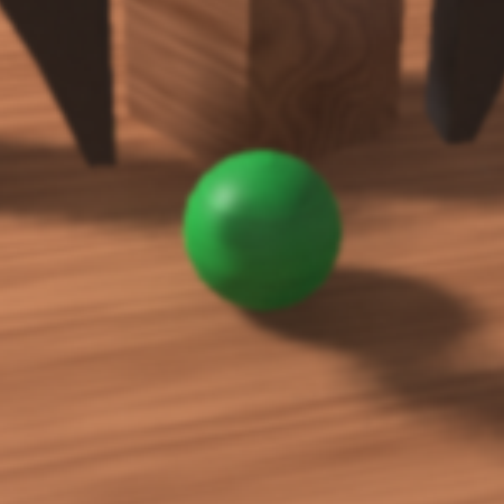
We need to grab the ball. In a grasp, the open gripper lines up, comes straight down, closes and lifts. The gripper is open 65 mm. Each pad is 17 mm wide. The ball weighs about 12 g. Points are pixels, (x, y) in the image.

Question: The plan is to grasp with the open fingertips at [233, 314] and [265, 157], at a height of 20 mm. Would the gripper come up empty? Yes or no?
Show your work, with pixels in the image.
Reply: Way in: clear.
The fingers overlap it by 14 mm from their tips.
Width at the pads: 33 mm
Once gripped, the pads press on it about 10° from head-on.
Weight: about 12 g
Center of mass: [262, 230], 2 mm horizontally from the middle of where it's gripped
The pads can hold that.
Answer: No
